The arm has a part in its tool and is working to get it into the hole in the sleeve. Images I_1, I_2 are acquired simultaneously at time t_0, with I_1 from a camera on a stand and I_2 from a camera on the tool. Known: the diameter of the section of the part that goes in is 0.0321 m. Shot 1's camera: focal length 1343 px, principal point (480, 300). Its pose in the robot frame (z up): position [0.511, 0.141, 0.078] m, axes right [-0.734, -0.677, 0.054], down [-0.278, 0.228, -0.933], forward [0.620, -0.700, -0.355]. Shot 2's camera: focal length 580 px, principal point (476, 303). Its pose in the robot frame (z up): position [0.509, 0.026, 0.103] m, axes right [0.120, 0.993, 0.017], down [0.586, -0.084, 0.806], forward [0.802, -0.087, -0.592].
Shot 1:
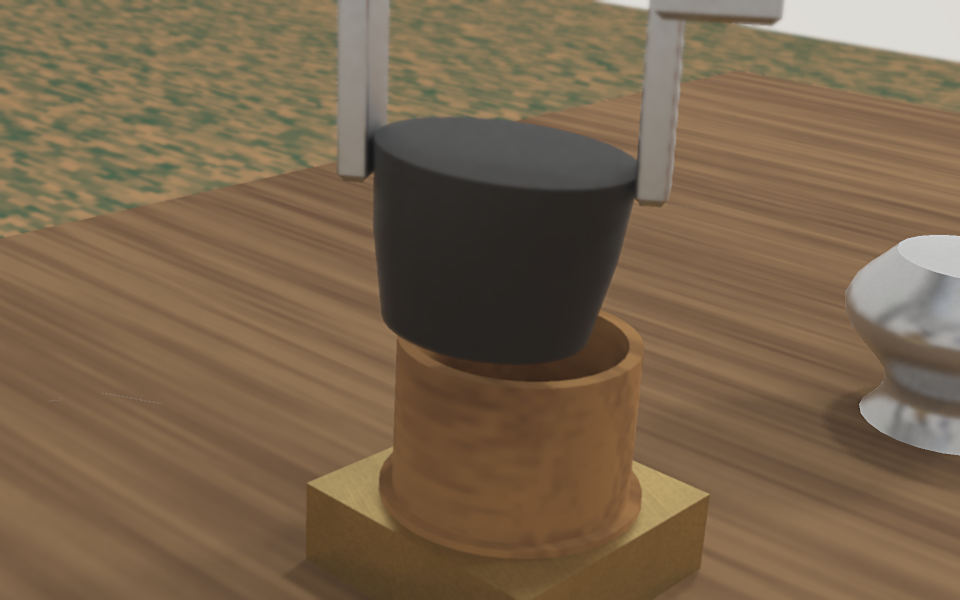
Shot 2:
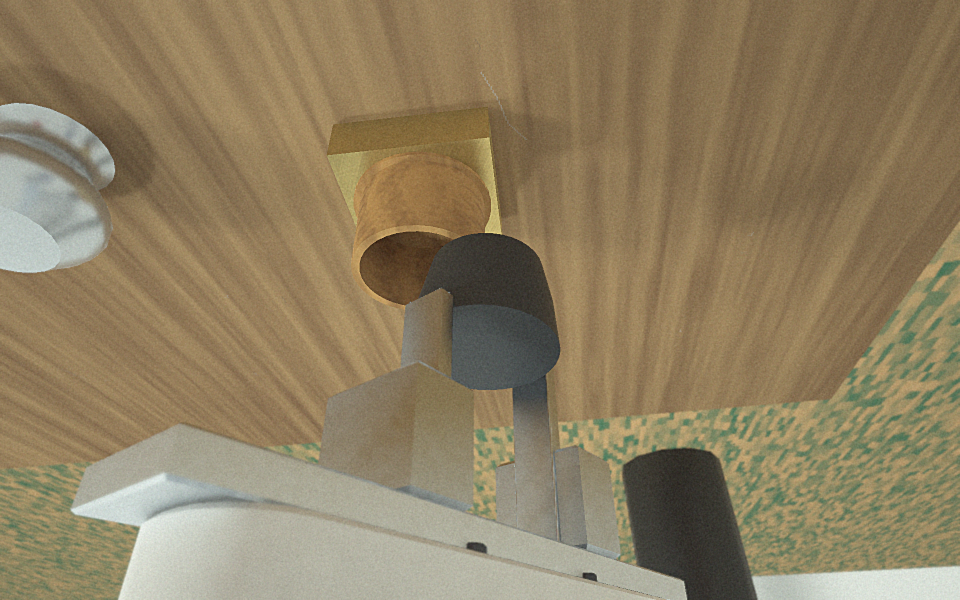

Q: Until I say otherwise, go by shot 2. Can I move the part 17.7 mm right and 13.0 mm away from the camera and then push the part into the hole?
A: Not yet. That move goes the wrong way. Swing the part's back end 3 deg right, pivoting on its leading end. Shift the part 17.7 mm left and 13.0 mm away from the camera. Then guide it straight in.
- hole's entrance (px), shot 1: (520, 336)
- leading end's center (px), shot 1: (485, 322)
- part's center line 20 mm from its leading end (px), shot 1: (504, 177)
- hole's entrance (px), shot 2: (419, 272)
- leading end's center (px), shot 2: (486, 272)
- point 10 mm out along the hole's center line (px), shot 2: (417, 301)
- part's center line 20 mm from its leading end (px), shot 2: (484, 338)
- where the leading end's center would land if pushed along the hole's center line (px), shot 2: (485, 241)
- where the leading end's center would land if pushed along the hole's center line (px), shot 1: (481, 394)
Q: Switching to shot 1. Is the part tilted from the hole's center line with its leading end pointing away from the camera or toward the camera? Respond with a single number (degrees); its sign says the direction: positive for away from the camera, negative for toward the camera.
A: -1
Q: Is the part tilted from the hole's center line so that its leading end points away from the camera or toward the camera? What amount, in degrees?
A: toward, 1 deg
